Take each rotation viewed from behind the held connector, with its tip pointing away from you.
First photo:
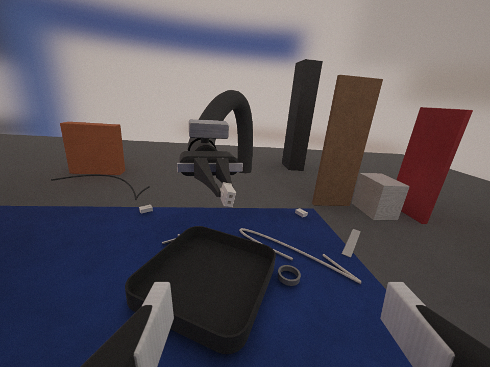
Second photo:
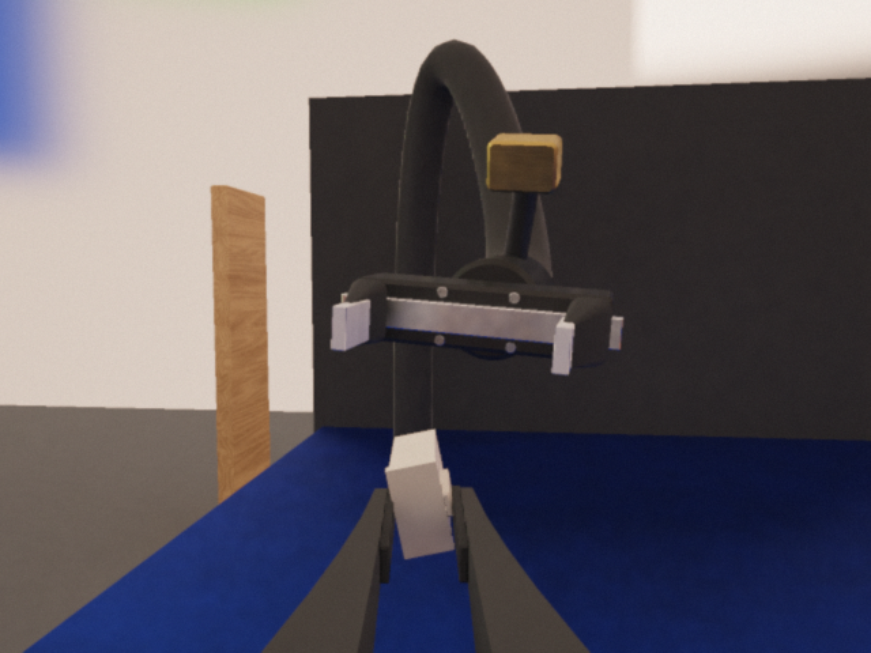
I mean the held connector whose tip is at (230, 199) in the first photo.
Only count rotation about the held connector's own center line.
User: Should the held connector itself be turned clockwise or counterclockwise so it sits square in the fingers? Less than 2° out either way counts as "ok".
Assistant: Clockwise
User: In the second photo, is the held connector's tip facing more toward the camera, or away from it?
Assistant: Away
